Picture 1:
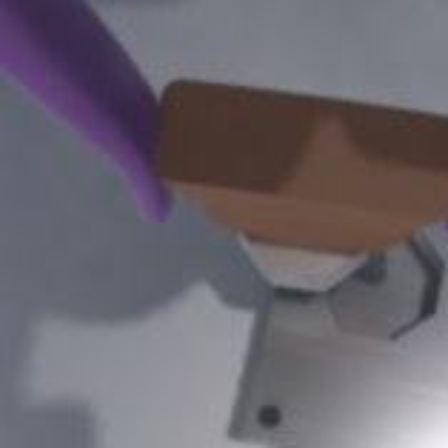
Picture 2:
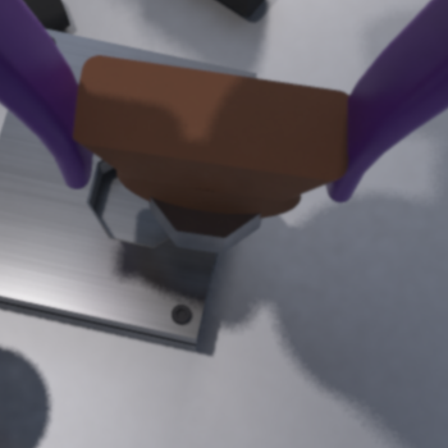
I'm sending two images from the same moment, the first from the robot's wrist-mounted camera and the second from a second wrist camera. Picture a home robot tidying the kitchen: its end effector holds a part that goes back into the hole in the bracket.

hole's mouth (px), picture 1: [379, 275]
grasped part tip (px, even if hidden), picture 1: [306, 229]
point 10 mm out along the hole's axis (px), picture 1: [383, 263]
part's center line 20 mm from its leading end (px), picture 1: [307, 199]
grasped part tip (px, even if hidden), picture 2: [208, 200]
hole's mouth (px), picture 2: [144, 193]
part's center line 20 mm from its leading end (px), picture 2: [210, 170]
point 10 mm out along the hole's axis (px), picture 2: [142, 179]
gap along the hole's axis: 13.3 mm
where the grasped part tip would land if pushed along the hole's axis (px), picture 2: [207, 217]
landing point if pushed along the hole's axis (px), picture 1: [306, 246]
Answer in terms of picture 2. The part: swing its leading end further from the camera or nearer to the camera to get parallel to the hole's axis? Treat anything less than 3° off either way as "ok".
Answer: ok
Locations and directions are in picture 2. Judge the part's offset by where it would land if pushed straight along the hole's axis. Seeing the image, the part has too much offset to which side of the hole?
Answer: The right
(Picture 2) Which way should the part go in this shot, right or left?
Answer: It should go left.
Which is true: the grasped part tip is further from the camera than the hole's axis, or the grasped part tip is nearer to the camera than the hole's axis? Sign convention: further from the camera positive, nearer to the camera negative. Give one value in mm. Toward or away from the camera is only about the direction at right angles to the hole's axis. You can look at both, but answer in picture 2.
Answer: -8.2
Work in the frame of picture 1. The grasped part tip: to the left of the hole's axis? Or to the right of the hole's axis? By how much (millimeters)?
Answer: left, 18.9 mm
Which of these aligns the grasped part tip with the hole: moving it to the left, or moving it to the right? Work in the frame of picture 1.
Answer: right
